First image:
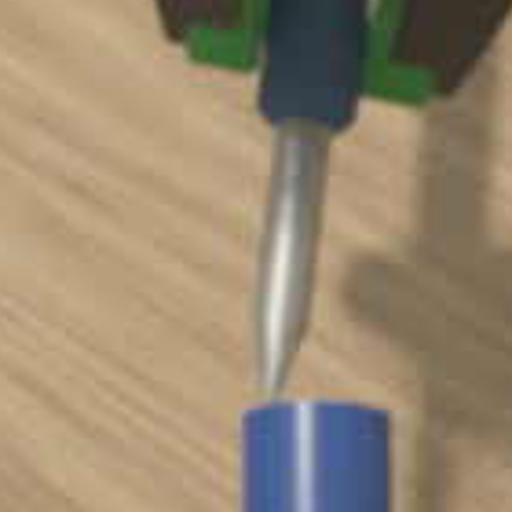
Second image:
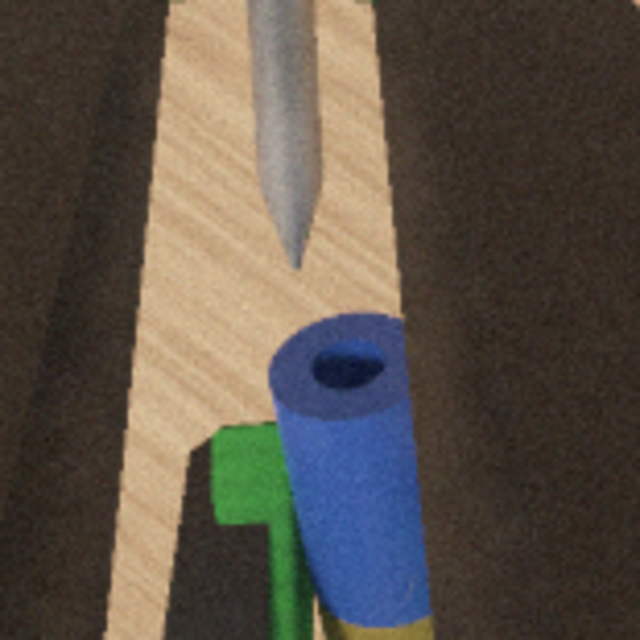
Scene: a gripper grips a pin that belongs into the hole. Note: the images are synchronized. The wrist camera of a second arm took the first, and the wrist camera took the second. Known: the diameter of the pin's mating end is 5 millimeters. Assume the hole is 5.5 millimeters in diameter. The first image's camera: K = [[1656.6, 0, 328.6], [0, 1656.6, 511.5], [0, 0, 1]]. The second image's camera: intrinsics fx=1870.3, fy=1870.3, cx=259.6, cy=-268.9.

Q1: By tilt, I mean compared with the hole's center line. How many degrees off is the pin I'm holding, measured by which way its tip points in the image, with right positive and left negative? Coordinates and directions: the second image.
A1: -7.4°

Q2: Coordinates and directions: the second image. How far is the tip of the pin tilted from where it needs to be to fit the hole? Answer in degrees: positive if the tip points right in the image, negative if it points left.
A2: -7.4°

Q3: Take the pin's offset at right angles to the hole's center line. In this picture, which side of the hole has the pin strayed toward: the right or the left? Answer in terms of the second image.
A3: It has strayed toward the left.

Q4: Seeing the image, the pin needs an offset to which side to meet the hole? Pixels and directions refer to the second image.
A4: The right

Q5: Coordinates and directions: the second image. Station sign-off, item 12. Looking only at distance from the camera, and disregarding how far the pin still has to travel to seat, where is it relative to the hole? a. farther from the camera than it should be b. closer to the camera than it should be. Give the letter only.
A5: a

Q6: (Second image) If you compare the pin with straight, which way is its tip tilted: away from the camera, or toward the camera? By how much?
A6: Toward the camera, 2.6 degrees
